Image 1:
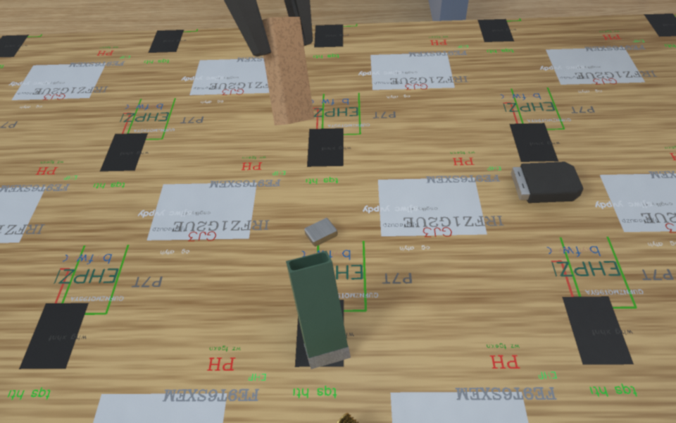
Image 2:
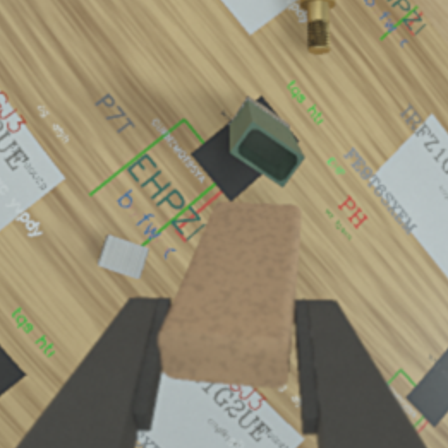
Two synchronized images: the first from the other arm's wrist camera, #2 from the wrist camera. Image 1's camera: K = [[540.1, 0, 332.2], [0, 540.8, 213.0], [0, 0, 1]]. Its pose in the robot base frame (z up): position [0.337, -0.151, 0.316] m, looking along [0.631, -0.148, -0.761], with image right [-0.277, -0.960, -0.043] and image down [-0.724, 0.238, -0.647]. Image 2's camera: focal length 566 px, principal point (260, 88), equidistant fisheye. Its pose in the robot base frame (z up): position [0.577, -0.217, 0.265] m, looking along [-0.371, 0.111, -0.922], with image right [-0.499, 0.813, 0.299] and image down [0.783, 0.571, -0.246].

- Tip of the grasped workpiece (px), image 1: (294, 121)
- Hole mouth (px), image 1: (308, 261)
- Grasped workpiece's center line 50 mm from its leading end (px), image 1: (279, 20)
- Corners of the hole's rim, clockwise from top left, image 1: (288, 261), (325, 251), (329, 261), (291, 271)
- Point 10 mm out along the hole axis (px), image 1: (305, 246)
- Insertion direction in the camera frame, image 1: [0.16, 0.90, 0.41]
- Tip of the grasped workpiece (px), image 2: (257, 223)
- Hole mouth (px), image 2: (268, 155)
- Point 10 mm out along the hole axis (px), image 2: (269, 161)
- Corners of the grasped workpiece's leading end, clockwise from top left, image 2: (213, 201), (301, 204), (300, 245), (214, 240)
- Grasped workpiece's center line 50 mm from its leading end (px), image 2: (224, 357)
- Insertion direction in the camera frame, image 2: [-0.05, -0.12, 0.99]
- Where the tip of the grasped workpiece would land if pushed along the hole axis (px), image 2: (247, 149)
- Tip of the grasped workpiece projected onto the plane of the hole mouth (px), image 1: (320, 255)

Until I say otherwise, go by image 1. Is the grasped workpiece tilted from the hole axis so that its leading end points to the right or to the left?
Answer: Left

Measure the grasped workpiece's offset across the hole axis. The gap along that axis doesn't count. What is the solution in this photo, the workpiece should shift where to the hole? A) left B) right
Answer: A

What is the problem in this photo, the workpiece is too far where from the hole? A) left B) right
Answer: B

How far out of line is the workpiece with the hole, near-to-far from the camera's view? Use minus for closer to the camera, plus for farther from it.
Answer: +4 mm

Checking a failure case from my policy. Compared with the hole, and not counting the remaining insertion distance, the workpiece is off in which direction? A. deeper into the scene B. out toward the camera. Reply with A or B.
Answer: A

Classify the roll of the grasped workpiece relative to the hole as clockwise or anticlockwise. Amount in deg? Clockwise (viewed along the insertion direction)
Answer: Anticlockwise, 35°

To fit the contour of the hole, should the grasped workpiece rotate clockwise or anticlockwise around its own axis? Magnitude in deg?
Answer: Clockwise, 35°

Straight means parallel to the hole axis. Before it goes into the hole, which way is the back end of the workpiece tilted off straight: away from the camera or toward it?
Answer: The back end is tilted 11° away from the camera.

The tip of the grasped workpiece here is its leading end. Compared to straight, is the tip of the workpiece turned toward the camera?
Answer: Yes

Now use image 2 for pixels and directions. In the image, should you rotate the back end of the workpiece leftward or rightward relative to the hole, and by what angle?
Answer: Rightward, 9°

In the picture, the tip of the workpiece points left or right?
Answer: right

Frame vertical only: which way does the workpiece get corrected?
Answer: Toward the bottom

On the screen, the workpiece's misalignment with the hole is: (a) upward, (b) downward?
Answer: (a) upward
